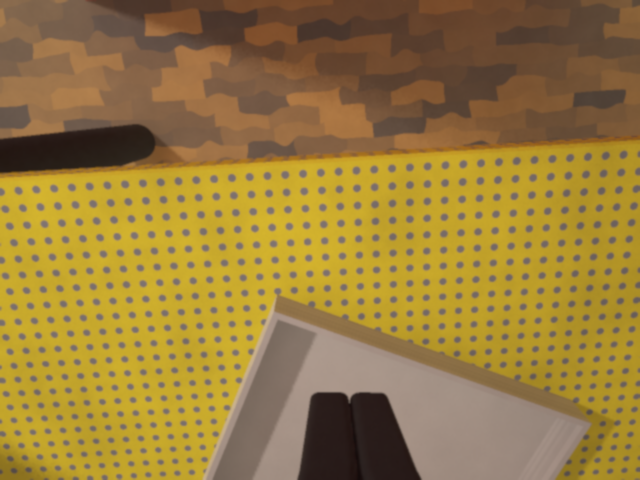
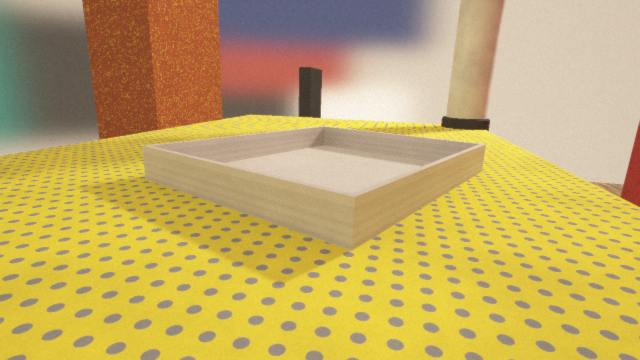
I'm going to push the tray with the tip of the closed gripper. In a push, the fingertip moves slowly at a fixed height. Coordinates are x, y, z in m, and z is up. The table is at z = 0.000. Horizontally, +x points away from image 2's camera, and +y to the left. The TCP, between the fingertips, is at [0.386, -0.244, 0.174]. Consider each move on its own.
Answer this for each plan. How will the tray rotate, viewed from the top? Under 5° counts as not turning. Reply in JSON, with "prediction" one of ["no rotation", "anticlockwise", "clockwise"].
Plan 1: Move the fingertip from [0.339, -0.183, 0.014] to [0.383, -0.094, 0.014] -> {"prediction": "no rotation"}
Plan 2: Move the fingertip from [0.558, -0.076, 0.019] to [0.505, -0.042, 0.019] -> {"prediction": "anticlockwise"}
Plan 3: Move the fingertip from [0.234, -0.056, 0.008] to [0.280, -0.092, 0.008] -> {"prediction": "anticlockwise"}
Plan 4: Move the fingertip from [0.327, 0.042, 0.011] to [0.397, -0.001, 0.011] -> {"prediction": "clockwise"}
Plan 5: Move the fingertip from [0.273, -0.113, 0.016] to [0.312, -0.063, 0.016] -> {"prediction": "clockwise"}
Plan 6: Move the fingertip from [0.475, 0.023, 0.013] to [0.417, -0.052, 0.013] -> {"prediction": "no rotation"}
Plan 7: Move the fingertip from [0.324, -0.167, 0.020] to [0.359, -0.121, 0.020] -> {"prediction": "no rotation"}
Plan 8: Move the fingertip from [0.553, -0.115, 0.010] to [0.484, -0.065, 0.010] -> {"prediction": "anticlockwise"}
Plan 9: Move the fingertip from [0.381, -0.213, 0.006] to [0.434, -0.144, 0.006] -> {"prediction": "anticlockwise"}
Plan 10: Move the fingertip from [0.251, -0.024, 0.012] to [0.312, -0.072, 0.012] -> {"prediction": "anticlockwise"}
